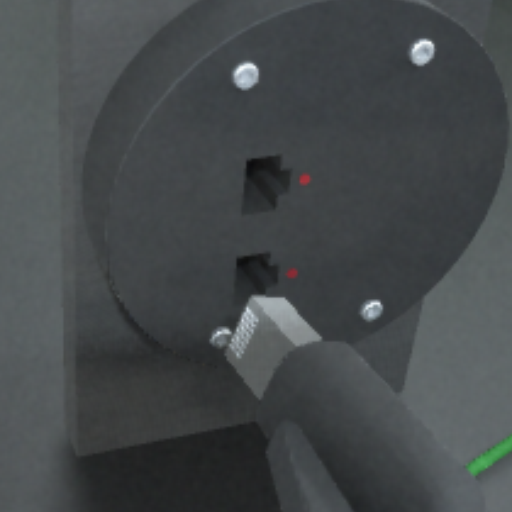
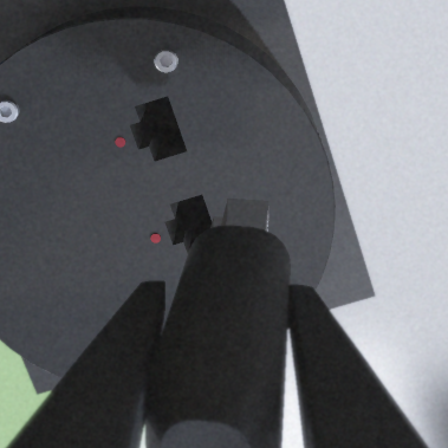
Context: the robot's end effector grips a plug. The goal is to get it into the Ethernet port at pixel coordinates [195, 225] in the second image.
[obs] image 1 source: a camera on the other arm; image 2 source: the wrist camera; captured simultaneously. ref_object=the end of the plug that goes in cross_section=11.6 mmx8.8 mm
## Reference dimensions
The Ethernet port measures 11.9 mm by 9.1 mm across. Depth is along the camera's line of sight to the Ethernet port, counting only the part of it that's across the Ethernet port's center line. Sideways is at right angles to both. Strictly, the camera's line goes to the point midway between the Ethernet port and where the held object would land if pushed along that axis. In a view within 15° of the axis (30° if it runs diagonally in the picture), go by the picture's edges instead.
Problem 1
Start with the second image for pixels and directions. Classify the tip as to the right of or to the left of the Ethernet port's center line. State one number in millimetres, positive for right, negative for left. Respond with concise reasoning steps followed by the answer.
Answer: Tip at (247, 232), Ethernet port at (195, 225)
Gap along the axis ≈ 28.0 mm
Pushed straight in, it lands at (245, 171)
Its miss has a component of 46.8 px right
Scale that way ≈ 4.98 px/mm
Offset = 46.8 / 4.98 = 9.4 mm
So: 9.4

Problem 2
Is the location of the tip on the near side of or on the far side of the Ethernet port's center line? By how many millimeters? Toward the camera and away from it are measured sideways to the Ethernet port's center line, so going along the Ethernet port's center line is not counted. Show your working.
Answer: The second image: tip at (247, 232), Ethernet port at (195, 225)
The first image: tip at (253, 325), Ethernet port at (261, 185)
Let g be the gap along the axis, d the offset away from the second image's camera, and s the offset to the right in the second image
s ≈ 9.4 mm
In the second image it looks 0.0 mm out along the axis: 0.42 g + 0.91 d - 0.07 s = 0.0
In the first image it looks 16.7 mm out along the axis: 0.64 g - 0.39 d - 0.65 s = 16.7
Solving: g = 28.2 mm, d = -12.3 mm
So: Near side, 12.3 mm

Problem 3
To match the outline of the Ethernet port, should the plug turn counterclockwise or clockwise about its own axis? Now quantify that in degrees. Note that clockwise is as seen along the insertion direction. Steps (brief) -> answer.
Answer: Across its tip, its midline runs from (220, 230) to (274, 234)
Matched to the Ethernet port, that would run from (221, 238) to (273, 225)
So it's rolled about 20° clockwise
So: Counterclockwise, 20 degrees

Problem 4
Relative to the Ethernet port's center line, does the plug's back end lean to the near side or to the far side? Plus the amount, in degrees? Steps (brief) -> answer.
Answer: If it were straight, the plug would be seen about 25° from end-on
It's seen about 27° from end-on
Its back end leans 27 - 25 = 2° to the far side, so its tip points to the near side
So: Far side, 2 degrees
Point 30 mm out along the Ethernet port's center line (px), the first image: (341, 280)
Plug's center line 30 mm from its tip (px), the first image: (362, 455)
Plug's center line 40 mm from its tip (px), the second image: (217, 402)
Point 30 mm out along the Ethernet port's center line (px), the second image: (184, 304)
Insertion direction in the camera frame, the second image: [0.00, -0.20, 0.98]
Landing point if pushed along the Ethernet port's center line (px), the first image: (190, 232)

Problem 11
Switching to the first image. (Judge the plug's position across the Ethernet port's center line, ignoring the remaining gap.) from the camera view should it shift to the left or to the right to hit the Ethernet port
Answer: to the right

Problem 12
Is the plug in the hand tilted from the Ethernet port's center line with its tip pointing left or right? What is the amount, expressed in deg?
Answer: Left, 5 degrees

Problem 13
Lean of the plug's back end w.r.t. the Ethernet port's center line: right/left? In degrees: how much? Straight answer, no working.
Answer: Right, 5 degrees
